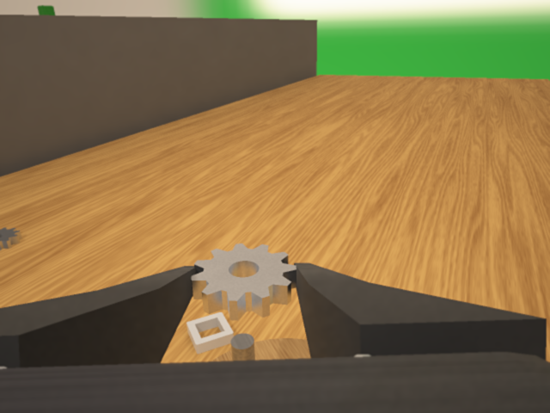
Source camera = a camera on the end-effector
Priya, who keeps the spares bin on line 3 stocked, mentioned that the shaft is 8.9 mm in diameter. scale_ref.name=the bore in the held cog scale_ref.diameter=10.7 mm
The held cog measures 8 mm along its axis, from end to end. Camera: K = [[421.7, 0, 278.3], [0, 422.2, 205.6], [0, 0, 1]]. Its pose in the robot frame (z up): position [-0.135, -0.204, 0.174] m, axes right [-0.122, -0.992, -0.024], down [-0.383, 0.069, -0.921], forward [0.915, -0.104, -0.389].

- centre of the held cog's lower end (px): (244, 287)
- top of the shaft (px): (242, 341)
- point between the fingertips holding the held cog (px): (246, 272)
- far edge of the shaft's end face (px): (242, 333)
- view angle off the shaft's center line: 50 degrees
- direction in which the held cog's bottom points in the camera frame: [0.01, 0.91, 0.41]
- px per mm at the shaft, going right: 2.7
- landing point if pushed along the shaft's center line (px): (248, 341)
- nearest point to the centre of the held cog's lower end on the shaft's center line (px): (238, 286)
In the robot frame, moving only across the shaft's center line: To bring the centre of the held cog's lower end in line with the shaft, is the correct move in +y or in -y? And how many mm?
+y, 2 mm
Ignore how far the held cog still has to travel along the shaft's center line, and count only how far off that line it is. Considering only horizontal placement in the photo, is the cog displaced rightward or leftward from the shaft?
It's displaced rightward.
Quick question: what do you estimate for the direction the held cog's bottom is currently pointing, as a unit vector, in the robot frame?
[0.02, 0.01, -1.00]
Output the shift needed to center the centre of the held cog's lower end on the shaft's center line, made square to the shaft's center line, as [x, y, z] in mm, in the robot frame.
[0.6, 2.2, 0.0]
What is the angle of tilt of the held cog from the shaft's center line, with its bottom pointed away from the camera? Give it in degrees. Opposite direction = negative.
1
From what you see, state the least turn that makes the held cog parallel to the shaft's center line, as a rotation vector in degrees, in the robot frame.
[-1, 1, 0]
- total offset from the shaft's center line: 2 mm
